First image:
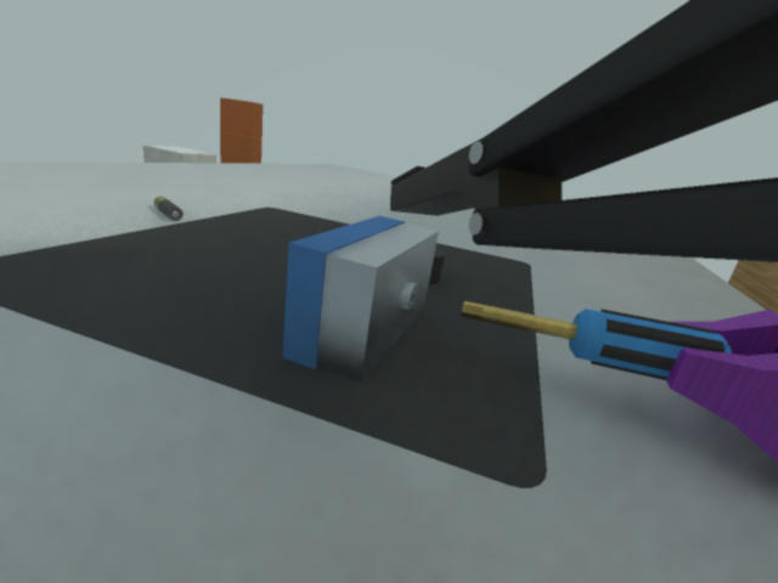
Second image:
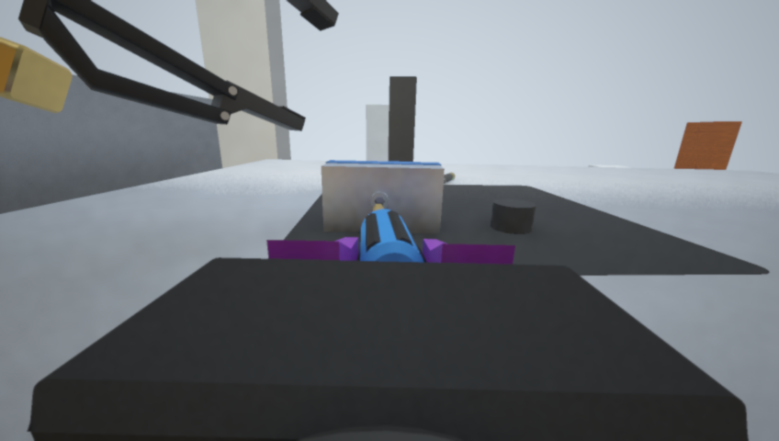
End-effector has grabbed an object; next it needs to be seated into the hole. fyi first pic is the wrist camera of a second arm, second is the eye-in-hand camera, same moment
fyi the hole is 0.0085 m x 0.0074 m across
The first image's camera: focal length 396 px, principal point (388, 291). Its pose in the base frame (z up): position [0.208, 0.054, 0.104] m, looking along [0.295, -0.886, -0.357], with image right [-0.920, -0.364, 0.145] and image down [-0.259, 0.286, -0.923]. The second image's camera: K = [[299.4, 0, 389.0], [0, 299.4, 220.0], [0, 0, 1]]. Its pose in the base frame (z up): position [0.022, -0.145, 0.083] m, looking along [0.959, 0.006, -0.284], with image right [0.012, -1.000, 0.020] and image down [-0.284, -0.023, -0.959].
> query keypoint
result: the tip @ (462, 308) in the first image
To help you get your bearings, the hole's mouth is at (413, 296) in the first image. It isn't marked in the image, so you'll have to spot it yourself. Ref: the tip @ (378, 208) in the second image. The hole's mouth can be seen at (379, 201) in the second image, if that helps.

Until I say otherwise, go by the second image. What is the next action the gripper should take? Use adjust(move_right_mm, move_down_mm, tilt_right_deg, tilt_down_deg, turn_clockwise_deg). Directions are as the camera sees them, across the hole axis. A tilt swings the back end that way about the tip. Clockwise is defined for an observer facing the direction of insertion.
adjust(-0.3, 0.7, -5, 2, 0)
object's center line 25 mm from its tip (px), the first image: (513, 319)
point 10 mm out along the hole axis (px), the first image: (431, 301)
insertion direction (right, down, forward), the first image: [-0.92, -0.26, 0.29]
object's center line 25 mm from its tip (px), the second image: (380, 216)
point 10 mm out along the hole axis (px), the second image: (379, 204)
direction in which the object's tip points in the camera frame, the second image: [-0.08, -0.25, 0.97]
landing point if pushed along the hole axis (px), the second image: (379, 200)
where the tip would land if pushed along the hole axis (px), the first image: (413, 295)

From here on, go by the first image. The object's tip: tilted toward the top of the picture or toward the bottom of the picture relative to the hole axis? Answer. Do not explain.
down

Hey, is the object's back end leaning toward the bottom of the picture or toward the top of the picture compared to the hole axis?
up
